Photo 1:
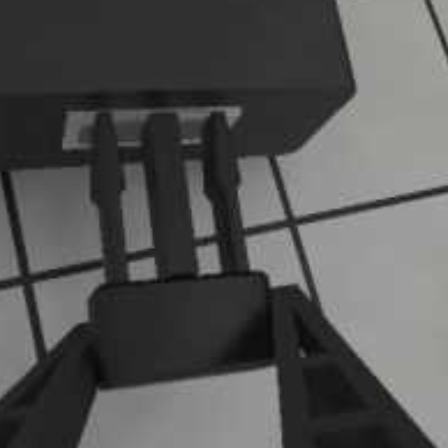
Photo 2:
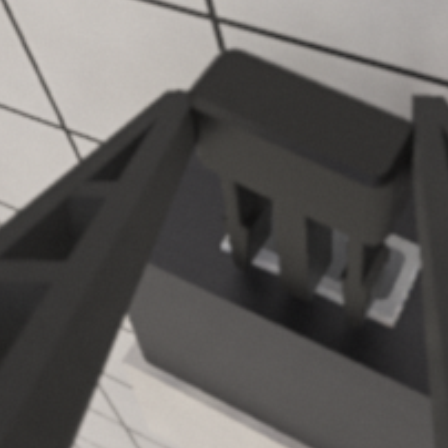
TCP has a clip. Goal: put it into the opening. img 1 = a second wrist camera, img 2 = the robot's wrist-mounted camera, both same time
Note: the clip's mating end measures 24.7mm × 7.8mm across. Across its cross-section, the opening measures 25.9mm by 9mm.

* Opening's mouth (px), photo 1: (151, 132)
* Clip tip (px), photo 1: (158, 121)
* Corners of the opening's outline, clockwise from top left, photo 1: (81, 125), (227, 119), (213, 138), (76, 145)
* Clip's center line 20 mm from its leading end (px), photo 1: (172, 234)
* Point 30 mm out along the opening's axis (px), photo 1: (175, 299)
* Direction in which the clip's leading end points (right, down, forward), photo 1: [-0.15, -0.94, 0.30]
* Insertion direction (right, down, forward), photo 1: [-0.16, -0.94, 0.29]
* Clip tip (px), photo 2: (307, 275)
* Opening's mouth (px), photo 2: (323, 245)
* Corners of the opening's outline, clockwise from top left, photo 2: (266, 192), (409, 253), (386, 304), (239, 237)
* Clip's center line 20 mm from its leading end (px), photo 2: (304, 207)
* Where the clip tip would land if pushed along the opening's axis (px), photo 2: (307, 276)
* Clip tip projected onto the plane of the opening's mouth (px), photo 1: (157, 119)
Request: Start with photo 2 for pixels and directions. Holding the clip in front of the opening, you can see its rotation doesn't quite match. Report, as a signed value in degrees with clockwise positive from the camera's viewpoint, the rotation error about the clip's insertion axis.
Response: +2 degrees
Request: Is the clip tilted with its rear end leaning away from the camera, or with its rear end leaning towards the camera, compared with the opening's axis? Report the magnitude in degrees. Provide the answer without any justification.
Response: Towards, 1°
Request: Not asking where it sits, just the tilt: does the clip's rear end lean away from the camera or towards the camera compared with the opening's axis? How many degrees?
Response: Towards, 1°
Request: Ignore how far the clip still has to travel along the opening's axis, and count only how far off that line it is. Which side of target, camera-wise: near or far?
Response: Near.
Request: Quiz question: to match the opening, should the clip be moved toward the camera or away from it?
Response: Away from it
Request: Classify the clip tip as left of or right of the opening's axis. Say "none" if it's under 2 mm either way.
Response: Left
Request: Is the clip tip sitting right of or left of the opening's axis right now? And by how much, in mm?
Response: Left, 3 mm
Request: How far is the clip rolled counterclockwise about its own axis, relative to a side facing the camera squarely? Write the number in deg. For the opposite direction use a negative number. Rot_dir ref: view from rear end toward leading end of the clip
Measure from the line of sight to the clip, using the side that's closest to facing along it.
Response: -32
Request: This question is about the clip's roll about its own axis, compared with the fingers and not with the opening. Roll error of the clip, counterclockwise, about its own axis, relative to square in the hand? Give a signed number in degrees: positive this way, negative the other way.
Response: -26
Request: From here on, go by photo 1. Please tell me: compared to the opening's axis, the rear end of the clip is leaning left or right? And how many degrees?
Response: Left, 1°
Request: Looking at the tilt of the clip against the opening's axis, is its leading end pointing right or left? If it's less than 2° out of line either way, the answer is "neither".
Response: neither
